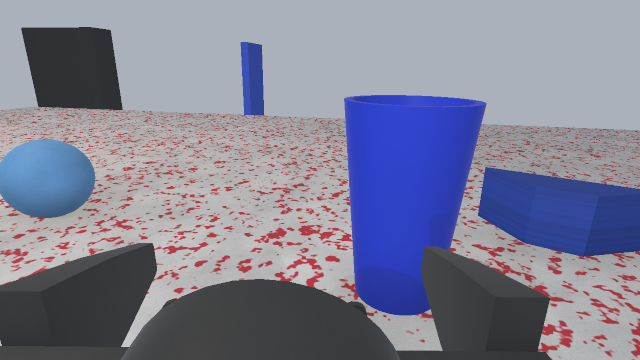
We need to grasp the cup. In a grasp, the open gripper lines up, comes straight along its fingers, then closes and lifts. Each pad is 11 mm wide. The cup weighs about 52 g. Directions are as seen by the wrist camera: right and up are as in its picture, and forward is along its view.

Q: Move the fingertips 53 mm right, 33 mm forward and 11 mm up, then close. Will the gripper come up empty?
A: Yes.

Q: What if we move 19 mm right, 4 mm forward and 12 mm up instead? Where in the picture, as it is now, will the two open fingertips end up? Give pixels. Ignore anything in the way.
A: [214, 221] and [473, 224]
